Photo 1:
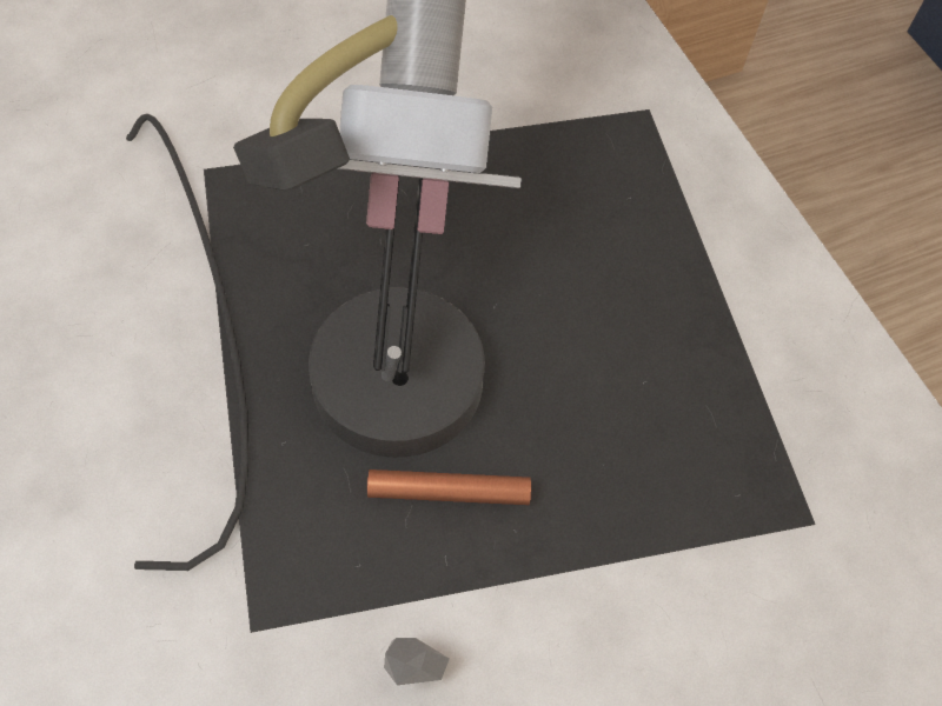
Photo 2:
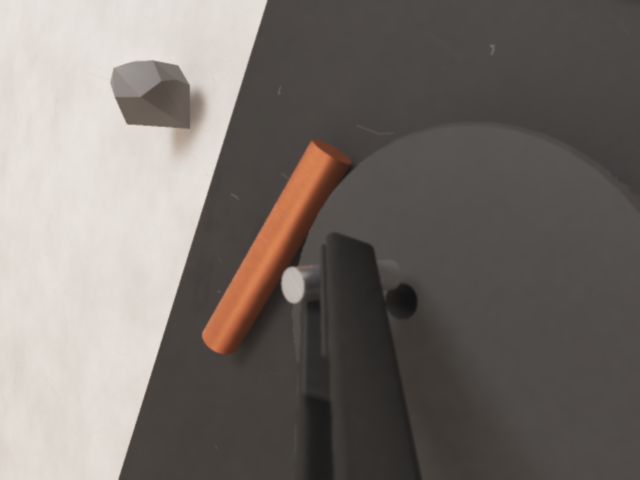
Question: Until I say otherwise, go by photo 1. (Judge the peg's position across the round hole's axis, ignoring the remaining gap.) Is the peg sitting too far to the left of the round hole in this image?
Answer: Yes
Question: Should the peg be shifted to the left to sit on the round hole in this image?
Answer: No
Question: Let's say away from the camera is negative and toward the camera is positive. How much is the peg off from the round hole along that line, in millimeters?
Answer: +2 mm
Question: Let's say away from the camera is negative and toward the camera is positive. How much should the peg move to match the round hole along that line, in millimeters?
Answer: -2 mm
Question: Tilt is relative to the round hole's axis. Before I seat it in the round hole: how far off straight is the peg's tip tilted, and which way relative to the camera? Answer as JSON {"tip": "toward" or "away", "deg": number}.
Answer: {"tip": "away", "deg": 5}
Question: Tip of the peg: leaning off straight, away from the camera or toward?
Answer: Away
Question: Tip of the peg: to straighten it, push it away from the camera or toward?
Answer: Toward
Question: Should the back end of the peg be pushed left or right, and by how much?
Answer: Left, 8°
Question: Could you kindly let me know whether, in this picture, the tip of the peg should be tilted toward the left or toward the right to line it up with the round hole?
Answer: The tip should be tilted toward the right.
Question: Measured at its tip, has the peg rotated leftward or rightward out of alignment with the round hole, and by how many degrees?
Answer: Leftward, 8°
